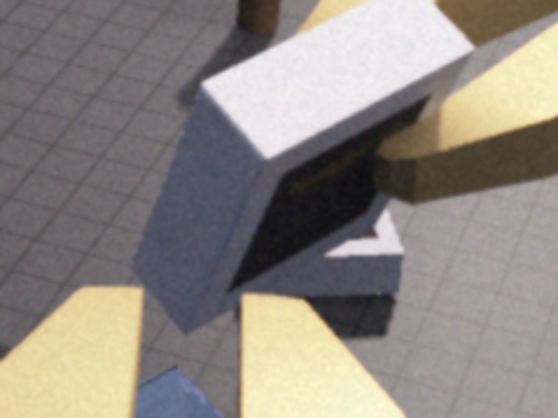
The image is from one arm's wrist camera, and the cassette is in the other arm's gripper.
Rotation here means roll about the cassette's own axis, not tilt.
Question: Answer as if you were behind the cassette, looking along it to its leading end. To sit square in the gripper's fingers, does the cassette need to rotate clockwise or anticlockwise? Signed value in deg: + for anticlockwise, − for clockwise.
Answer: -22
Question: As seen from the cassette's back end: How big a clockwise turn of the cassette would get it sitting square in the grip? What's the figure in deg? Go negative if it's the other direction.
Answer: +22
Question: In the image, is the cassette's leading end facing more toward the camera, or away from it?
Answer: Toward
